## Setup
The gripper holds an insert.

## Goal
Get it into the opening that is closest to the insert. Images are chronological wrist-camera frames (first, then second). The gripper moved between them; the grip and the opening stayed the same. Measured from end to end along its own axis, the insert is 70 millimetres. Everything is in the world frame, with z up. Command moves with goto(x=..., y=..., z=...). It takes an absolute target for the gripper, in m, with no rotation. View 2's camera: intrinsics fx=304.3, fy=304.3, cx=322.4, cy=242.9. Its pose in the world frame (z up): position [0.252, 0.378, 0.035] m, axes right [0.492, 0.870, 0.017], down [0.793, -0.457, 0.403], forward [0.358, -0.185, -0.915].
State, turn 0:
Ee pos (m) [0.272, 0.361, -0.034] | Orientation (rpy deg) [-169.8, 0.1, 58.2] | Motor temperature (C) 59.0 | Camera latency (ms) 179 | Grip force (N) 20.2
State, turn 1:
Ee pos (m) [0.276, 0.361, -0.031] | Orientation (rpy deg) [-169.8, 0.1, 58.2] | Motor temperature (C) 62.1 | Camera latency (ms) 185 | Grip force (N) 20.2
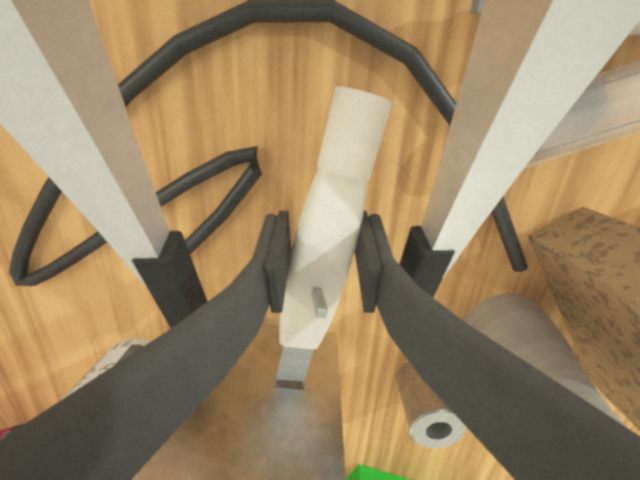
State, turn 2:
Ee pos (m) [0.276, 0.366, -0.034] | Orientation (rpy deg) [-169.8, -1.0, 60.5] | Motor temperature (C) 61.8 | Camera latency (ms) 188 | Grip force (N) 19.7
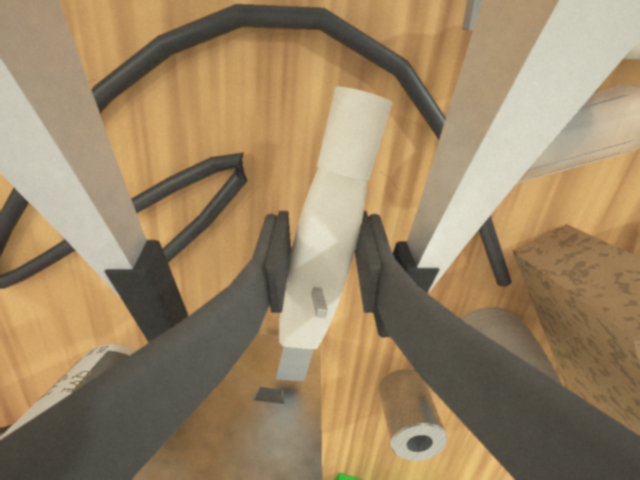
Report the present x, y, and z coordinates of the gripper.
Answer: [0.276, 0.366, -0.034]
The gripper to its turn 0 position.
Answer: goto(x=0.272, y=0.361, z=-0.034)
